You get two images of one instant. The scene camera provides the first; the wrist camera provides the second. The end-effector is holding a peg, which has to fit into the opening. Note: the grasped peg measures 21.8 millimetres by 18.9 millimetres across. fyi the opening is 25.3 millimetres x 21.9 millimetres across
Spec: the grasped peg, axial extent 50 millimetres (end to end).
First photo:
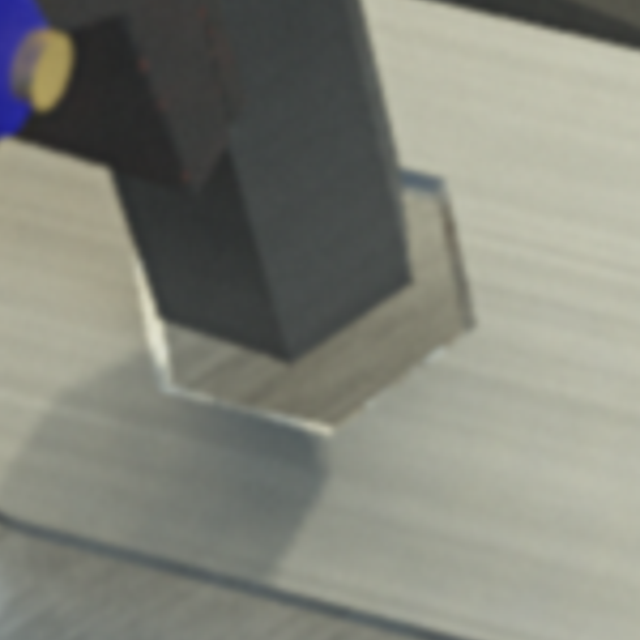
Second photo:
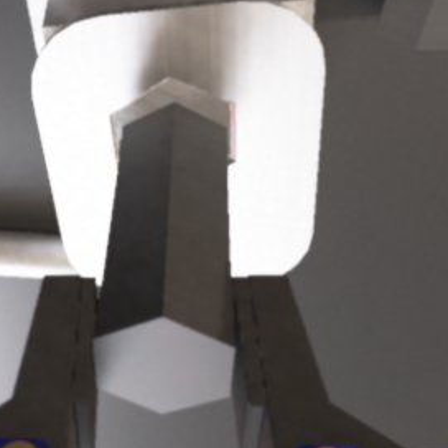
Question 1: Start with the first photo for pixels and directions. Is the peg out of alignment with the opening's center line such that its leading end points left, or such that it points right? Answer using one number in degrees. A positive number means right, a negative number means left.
2

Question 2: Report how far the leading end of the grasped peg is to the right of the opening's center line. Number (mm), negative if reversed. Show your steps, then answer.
Leading end at (279, 238), opening at (303, 282)
Gap along the axis ≈ 5.4 mm
Pushed straight in, it lands at (288, 279)
Its miss has a component of 14.3 px left
Scale that way ≈ 13.5 px/mm
Offset = 14.3 / 13.5 = 1.1 mm
Answer: -1.1

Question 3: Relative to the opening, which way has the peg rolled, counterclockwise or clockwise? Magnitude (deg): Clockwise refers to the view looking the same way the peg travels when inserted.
4 degrees clockwise

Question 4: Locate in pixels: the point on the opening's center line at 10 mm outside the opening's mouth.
(286, 204)

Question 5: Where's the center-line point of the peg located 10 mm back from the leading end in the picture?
(259, 166)

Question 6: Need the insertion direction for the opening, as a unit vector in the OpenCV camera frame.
[0.03, 0.53, 0.85]

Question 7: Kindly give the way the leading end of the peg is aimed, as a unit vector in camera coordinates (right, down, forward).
[0.04, 0.47, 0.88]

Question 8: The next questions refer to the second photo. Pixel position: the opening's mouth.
(173, 138)

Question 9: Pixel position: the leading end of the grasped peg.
(173, 150)

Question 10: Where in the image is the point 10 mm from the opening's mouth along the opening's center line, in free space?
(175, 171)

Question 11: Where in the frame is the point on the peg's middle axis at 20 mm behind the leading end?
(169, 223)

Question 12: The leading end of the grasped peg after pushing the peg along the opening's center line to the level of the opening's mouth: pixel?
(172, 133)

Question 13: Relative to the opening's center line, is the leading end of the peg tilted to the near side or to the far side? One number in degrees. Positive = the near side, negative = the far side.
0
